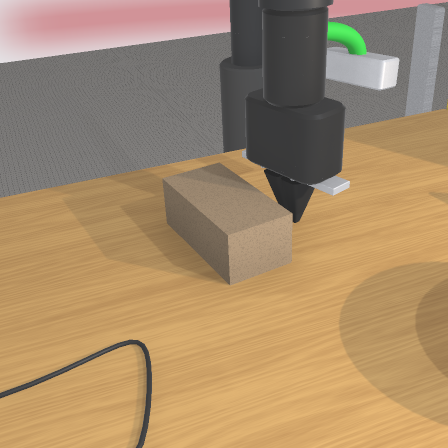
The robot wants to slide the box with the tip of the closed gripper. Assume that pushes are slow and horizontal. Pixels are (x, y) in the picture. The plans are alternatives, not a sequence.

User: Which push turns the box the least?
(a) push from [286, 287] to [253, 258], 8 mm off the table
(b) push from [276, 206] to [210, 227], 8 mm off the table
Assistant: (a)
